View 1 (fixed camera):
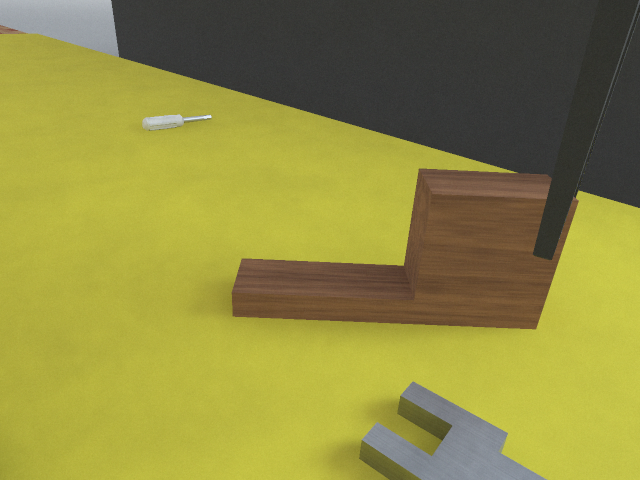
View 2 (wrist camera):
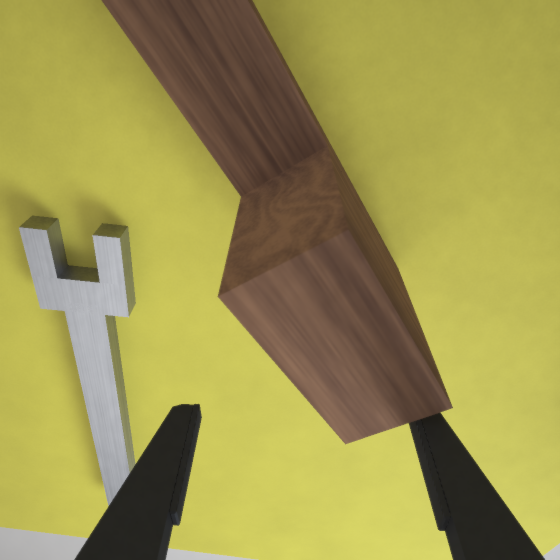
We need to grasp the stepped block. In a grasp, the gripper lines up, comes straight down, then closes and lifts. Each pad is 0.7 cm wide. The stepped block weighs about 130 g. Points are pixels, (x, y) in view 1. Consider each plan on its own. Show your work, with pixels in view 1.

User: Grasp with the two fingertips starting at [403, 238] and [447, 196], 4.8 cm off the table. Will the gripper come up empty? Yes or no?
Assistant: Way in: clear.
The fingers overlap it by 2.5 cm from their tips.
They meet a corner or a slope.
That's too steep for friction to hold.
Answer: Yes

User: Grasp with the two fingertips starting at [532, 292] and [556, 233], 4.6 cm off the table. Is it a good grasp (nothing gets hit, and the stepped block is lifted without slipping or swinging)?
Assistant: Way in: clear.
The fingers overlap it by 2.7 cm from their tips.
They only catch its edge, so the first finger pushes it aside.
Answer: No.

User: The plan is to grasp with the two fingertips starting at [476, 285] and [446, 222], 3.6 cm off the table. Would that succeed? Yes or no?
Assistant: Way in: clear.
The fingers overlap it by 3.7 cm from their tips.
Width at the pads: 3.3 cm
Once gripped, the pads press on it head-on.
Weight: about 130 g
Center of mass: [442, 259], 0.8 cm horizontally from the middle of where it's gripped
The pads can hold that.
Answer: Yes
